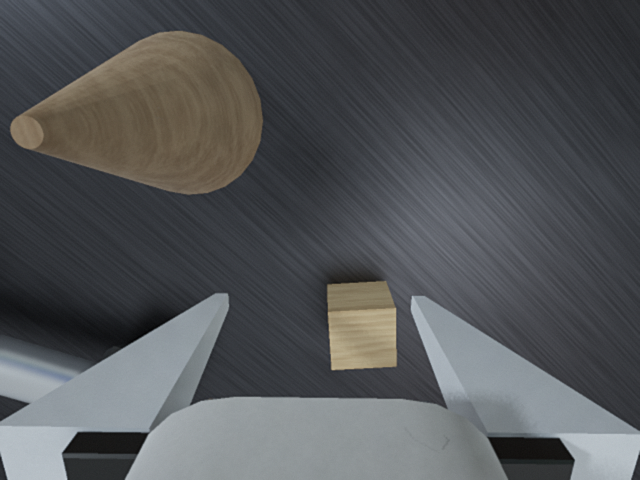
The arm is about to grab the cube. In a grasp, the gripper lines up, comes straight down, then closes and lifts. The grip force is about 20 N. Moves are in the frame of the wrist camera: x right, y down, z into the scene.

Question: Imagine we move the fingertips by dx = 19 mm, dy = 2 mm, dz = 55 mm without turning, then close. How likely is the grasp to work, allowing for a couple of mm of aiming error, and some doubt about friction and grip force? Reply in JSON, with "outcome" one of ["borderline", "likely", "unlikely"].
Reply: {"outcome": "borderline"}

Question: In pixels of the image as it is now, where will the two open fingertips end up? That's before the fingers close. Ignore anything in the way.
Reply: (295, 288) and (427, 289)

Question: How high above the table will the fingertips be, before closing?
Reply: 10 mm

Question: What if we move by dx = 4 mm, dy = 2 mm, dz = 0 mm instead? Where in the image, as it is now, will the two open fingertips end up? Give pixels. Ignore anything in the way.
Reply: (239, 306) and (422, 308)

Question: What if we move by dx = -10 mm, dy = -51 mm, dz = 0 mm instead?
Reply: (197, 148) and (380, 150)
